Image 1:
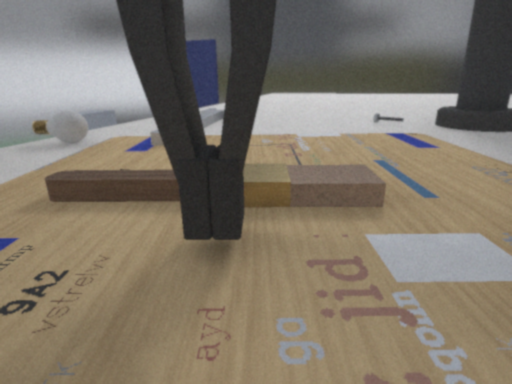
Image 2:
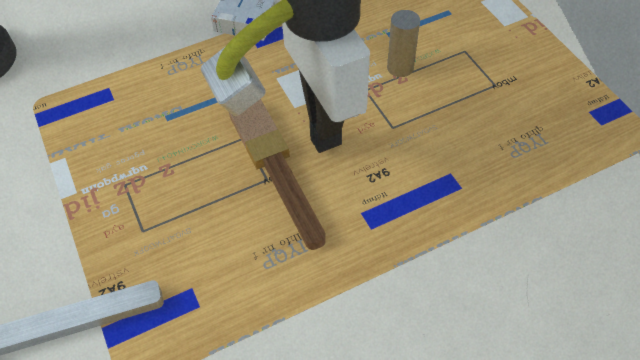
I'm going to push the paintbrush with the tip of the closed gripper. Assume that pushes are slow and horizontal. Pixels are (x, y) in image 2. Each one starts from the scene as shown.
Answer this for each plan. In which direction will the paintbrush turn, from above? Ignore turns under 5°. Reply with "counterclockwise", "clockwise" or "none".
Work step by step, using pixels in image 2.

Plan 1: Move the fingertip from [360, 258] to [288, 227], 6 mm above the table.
Center of mass: [274, 161]
Looking along the push, its line passes 57 mm left of the center of mass.
Pushing on the left turns it clockwise.
Answer: clockwise

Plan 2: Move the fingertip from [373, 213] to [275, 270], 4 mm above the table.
Center of mass: [274, 161]
Looking along the push, its line passes 97 mm left of the center of mass.
Pushing on the left turns it clockwise.
Answer: clockwise

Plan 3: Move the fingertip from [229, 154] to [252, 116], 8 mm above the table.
Center of mass: [274, 161]
Looking along the push, its line passes 42 mm left of the center of mass.
Pushing on the left turns it clockwise.
Answer: clockwise

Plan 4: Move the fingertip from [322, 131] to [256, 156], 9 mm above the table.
Center of mass: [274, 161]
Looking along the push, its line passes 11 mm right of the center of mass.
Pushing on the right turns it counterclockwise.
Answer: counterclockwise

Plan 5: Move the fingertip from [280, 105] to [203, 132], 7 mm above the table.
Center of mass: [274, 161]
Looking along the push, its line passes 62 mm right of the center of mass.
Pushing on the right turns it counterclockwise.
Answer: counterclockwise
